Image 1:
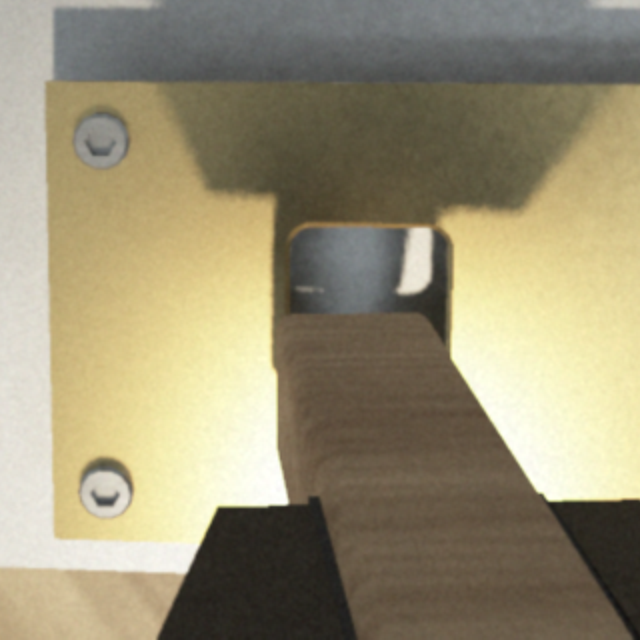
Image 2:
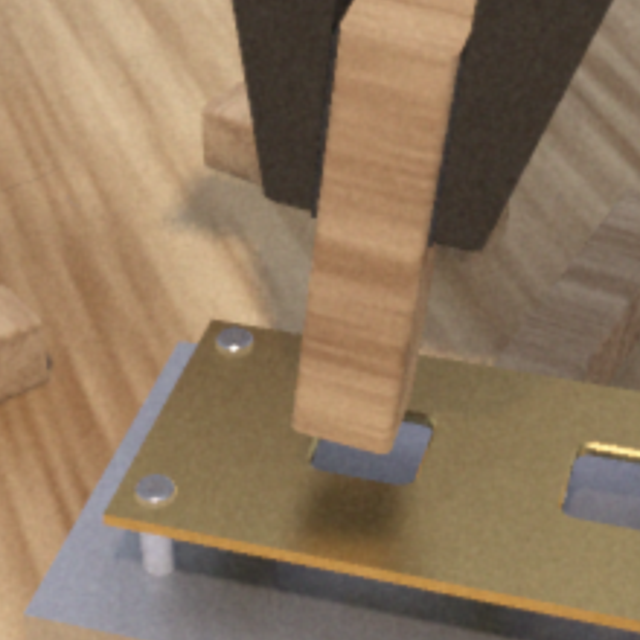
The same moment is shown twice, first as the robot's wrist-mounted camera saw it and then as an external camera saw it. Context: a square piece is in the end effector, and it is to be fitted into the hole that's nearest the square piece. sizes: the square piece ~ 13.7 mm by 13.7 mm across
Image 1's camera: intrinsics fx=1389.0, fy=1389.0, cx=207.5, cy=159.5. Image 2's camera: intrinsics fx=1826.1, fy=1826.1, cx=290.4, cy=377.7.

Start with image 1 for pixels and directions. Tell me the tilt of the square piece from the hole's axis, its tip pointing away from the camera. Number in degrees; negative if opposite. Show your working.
If it were straight, the square piece would be seen about 18° from end-on
It's seen about 21° from end-on
Its rear end leans 21 - 18 = 3° away from the camera, so its tip points toward the camera
=> -3

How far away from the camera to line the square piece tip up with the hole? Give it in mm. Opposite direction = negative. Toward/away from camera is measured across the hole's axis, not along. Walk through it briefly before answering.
Image 1: tip at (352, 387), hole at (368, 305)
Image 2: tip at (352, 409), hole at (372, 441)
Let g be the gap along the axis, d the offset away from image 1's camera, and s the offset to the right in image 1
s ≈ -2.2 mm
In image 1 it looks 7.0 mm out along the axis: 0.25 g + 0.97 d + 0.03 s = 7.0
In image 2 it looks 4.1 mm out along the axis: 0.76 g - 0.64 d - 0.08 s = 4.1
Solving: g = 9.3 mm, d = 4.9 mm
=> -4.9

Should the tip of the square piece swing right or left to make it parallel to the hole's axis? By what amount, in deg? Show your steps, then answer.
Tip at (352, 387)
30 mm back along its center line: (412, 538)
If it were straight, that would be at (362, 525)
The difference has a component of 48.4 px right
At about 14.84 px/mm, that's 48.4 / 14.84 = 3.3 mm
Its rear end leans asin(3.3 / 30) = 6° that way, so its tip points left
=> right, 6°
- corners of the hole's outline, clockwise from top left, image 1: (290, 227), (449, 229), (445, 383), (289, 379)
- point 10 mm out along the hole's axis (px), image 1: (372, 334)
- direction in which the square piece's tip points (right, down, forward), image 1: [-0.03, -0.18, 0.98]
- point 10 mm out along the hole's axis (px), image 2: (373, 384)
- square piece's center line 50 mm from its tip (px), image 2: (399, 95)
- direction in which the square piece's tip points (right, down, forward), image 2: [-0.09, 0.74, 0.67]
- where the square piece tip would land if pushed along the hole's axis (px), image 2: (351, 462)
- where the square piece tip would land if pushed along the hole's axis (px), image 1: (350, 357)
